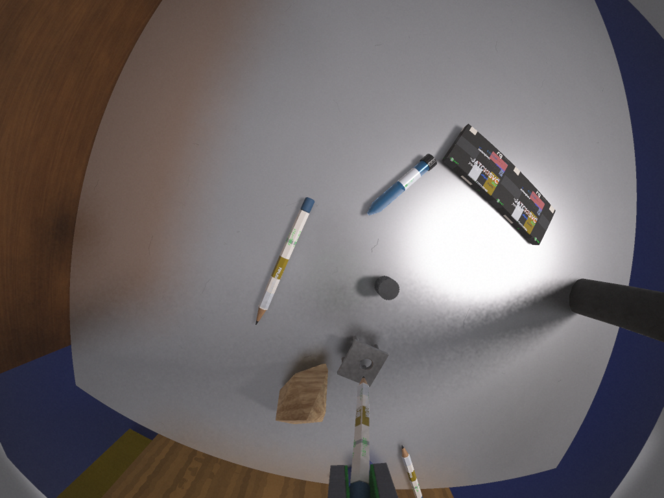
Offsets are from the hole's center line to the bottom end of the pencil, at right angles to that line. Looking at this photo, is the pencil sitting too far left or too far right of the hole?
It's sitting too far left.
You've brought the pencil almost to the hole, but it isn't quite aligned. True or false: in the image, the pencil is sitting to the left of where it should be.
True
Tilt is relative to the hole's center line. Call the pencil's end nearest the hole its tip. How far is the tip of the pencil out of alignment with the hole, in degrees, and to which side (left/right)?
6 degrees, right
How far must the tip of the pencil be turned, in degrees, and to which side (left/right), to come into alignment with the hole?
6 degrees, left
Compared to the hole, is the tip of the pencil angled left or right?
Right.
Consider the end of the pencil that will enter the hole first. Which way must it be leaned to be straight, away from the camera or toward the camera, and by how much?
Toward the camera, 2°
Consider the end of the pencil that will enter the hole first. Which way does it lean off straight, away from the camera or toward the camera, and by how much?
Away from the camera, 2°
